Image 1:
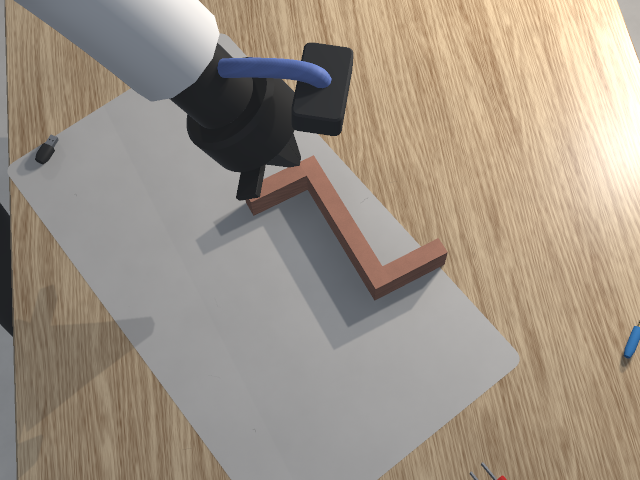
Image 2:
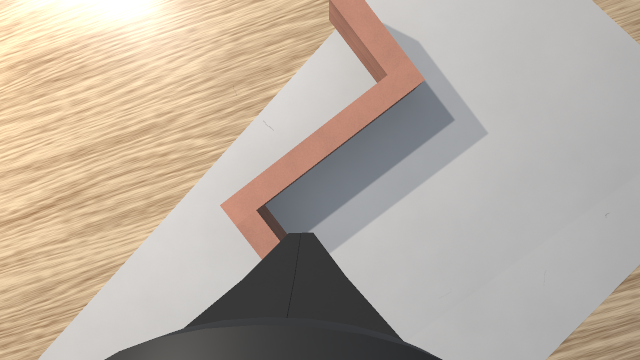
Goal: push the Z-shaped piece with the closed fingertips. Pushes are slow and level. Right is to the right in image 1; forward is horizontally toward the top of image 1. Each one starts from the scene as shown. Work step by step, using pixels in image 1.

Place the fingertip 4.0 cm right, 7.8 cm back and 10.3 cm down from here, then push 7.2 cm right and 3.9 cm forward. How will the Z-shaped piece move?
Center of mass: (343, 226)
Path: (343, 292) to (420, 253)
Looking along the push, its line passes 5.8 cm right of the center of mass.
Pushing on the right turns it counterclockwise.
Answer: It slides, and turns counterclockwise by about 30° (seen from above).

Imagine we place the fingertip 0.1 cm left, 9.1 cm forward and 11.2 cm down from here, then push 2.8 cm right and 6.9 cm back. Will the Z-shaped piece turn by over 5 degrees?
Center of mass: (343, 226)
Path: (300, 138) to (328, 199)
Looking along the push, its line passes 0.1 cm right of the center of mass.
That leaves almost no lever to turn it.
Answer: No
